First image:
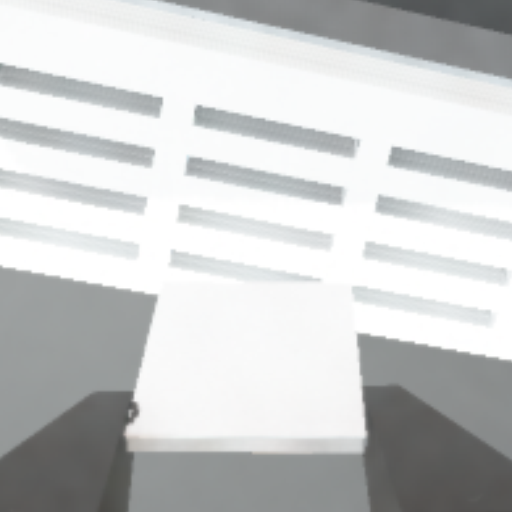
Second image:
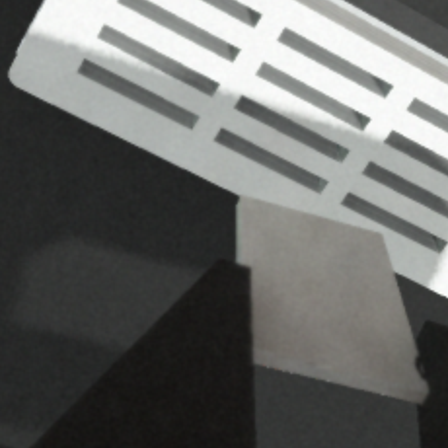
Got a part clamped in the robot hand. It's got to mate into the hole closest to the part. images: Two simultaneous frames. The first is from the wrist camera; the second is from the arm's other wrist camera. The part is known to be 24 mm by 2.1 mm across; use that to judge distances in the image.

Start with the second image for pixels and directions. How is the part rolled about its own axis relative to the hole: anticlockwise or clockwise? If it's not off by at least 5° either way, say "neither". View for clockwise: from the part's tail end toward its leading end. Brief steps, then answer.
Across its leading end, its midline runs from (238, 199) to (379, 238)
Matched to the hole, that would run from (245, 187) to (372, 249)
So it's rolled about 12° anticlockwise
Answer: Anticlockwise
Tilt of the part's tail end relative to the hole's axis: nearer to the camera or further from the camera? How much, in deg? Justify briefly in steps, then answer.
If it were straight, the part would be seen about 35° from end-on
It's seen about 35° from end-on
Its tail end leans 35 - 35 = 0°
Answer: 0°
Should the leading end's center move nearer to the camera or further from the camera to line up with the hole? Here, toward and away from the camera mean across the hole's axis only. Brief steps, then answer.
The second image: leading end at (310, 219), hole at (292, 129)
The first image: leading end at (257, 288), hole at (266, 181)
Let g be the gap along the axis, d the offset away from the second image's camera, and s the offset to the right in the second image
s ≈ 0.8 mm
In the second image it looks 14.3 mm out along the axis: 0.47 g + 0.88 d = 14.3
In the first image it looks 13.6 mm out along the axis: 0.39 g - 0.79 d + 0.47 s = 13.6
Solving: g = 32.1 mm, d = -0.9 mm
Answer: Further
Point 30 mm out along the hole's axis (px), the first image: (259, 273)
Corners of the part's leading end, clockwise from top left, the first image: (162, 280), (351, 282), (350, 296), (163, 294)
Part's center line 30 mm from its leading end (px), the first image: (246, 432)
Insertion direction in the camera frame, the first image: [-0.02, -0.50, 0.86]
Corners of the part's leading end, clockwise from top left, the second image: (240, 193), (382, 232), (377, 243), (236, 204)
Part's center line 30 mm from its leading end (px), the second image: (332, 363)
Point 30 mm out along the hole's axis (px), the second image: (305, 217)
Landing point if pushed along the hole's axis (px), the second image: (295, 125)
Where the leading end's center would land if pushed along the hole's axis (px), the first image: (264, 188)
